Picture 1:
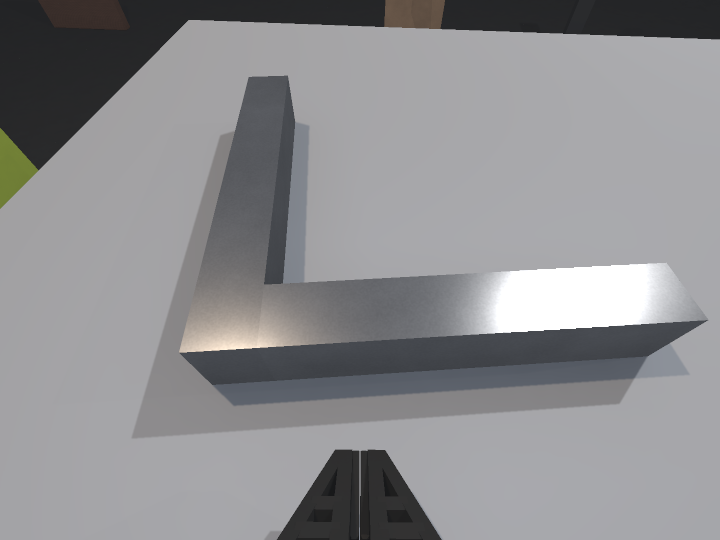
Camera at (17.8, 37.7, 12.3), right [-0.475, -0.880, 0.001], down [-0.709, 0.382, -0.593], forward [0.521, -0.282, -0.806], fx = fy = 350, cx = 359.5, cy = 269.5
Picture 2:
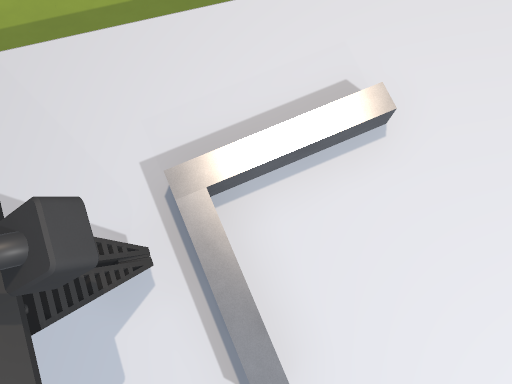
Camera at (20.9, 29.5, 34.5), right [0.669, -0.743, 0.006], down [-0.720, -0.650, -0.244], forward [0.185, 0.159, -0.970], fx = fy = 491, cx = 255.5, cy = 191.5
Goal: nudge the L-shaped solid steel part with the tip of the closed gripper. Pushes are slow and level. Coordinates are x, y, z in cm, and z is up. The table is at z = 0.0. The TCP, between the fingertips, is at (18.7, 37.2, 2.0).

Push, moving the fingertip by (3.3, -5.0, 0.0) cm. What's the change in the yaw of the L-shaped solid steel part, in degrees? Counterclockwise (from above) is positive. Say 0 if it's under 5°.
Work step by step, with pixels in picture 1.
The push goes from (359, 477) to (442, 300).
In picture 1, it goes mostly up.
The center of mass is at (339, 243). Projected to the push's height, it's at (338, 233).
The push's line passes right of the center of mass.
Pushing up, right of the center of mass, turns it counterclockwise.
Answer: 11

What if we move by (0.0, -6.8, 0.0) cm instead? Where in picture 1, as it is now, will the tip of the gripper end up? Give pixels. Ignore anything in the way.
(554, 356)

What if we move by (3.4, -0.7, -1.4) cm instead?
(332, 370)
